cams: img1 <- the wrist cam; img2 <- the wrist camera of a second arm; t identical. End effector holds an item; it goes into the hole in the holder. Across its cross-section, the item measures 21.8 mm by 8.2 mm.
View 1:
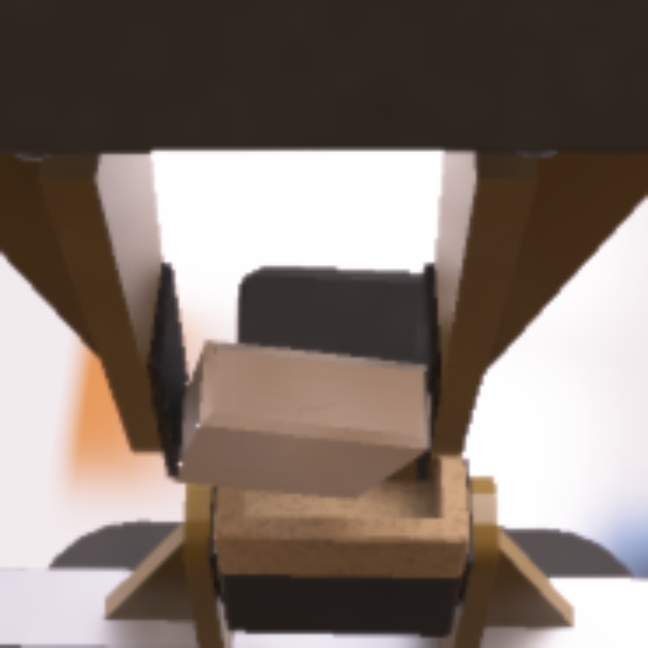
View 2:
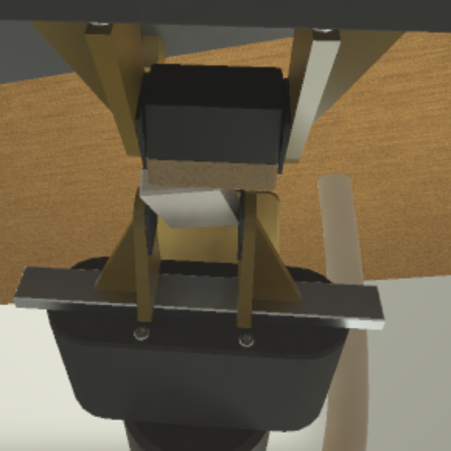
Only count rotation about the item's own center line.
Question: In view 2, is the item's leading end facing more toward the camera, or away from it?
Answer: Toward
